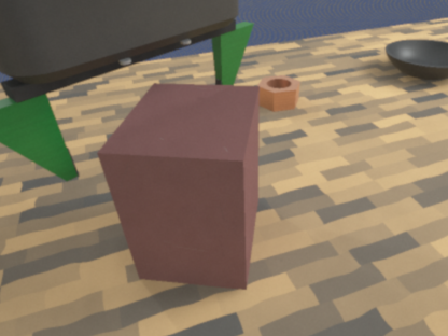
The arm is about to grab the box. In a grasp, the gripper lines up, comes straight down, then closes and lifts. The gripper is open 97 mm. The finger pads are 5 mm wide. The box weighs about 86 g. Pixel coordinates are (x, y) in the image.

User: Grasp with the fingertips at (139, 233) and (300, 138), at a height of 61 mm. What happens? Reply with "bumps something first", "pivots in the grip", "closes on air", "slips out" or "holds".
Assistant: slips out
